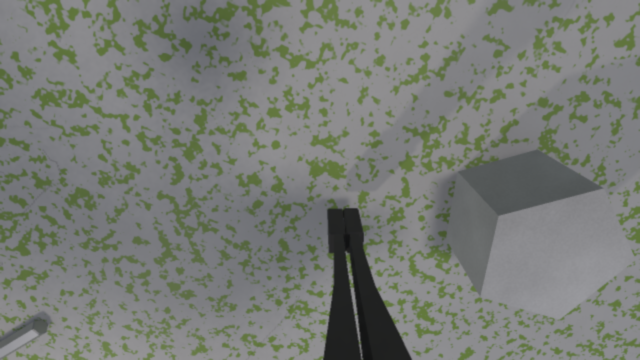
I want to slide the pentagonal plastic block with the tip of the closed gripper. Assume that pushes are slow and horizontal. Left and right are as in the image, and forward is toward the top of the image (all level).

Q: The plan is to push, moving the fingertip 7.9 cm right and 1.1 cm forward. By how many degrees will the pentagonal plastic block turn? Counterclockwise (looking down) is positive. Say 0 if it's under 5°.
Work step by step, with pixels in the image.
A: The push goes from [342, 217] to [532, 194].
In the image, it goes mostly right.
The center of mass is at [525, 229]. Projected to the push's height, it's at [516, 220].
The push's line passes above the center of mass.
Pushing right, above the center of mass, turns it clockwise.
Answer: -32
